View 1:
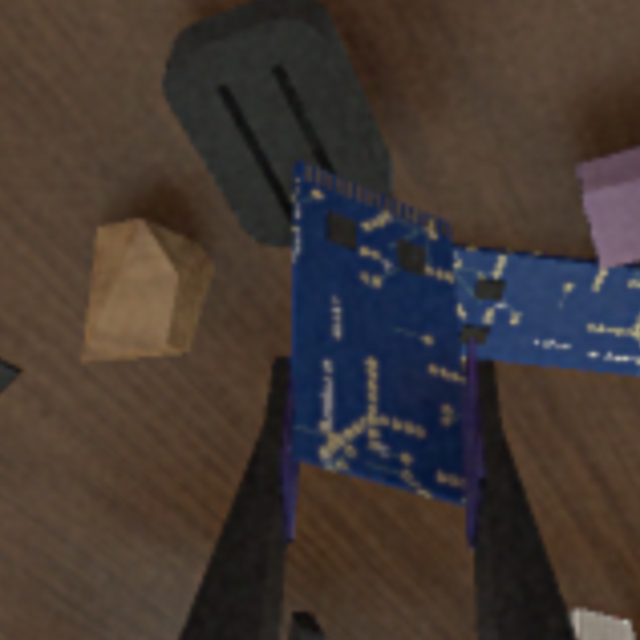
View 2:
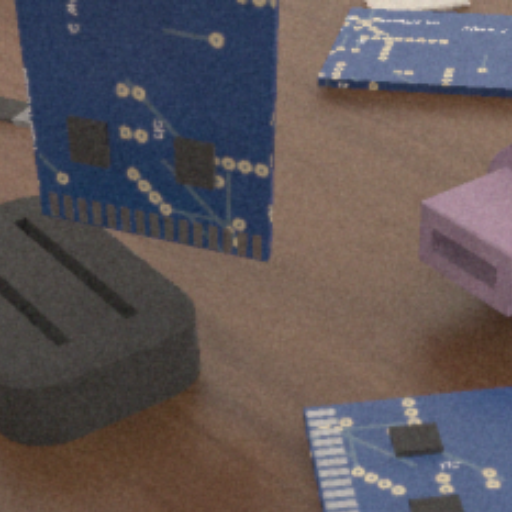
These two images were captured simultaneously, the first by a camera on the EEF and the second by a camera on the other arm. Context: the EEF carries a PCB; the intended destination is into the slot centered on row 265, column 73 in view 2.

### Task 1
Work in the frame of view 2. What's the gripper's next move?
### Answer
Swing the PCB's back end 2.8° to the left and 7.3° further from the camera, pivoting on its tip. Turn it 37.8° clockwise, as seen from its back end. Shift the PCB 11.5 mm to the left and 5.7 mm further from the camera. Then slide it straight in.
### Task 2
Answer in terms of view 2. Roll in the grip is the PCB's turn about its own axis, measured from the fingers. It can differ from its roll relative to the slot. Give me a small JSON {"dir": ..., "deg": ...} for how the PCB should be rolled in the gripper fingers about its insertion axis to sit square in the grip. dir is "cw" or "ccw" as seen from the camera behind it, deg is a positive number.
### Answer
{"dir": "ccw", "deg": 32.1}
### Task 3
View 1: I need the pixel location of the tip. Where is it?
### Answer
(374, 194)
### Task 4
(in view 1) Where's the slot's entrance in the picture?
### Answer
(313, 141)
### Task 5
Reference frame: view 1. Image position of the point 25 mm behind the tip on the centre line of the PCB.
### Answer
(378, 306)
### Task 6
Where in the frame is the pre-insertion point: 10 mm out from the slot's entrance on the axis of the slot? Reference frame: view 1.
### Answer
(310, 177)
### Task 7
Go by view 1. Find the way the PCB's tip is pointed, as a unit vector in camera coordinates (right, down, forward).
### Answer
[0.01, -0.85, 0.52]
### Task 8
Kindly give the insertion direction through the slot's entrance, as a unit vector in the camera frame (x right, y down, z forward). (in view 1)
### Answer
[0.06, -0.78, 0.63]
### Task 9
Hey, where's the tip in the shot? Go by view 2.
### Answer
(155, 235)
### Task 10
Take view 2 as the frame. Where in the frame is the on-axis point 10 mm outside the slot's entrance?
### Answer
(61, 198)
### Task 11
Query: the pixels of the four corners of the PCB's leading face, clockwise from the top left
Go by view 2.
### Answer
(47, 208), (271, 256), (267, 263), (42, 215)
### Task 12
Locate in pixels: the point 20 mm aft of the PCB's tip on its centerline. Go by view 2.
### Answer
(148, 95)
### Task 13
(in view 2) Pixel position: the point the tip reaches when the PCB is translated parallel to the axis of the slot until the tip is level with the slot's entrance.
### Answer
(160, 276)
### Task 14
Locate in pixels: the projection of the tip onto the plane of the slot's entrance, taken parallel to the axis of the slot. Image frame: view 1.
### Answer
(374, 172)
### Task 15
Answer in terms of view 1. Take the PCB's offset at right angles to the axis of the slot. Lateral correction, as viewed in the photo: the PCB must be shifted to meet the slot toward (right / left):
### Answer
Left
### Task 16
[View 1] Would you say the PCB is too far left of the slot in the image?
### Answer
No
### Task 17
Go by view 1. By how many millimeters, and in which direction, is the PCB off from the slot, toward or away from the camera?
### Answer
6.3 mm away from the camera
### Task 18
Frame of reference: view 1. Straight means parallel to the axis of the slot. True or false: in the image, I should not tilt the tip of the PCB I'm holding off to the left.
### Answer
True
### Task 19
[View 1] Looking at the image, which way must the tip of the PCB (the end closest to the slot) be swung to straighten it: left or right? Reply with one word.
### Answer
right
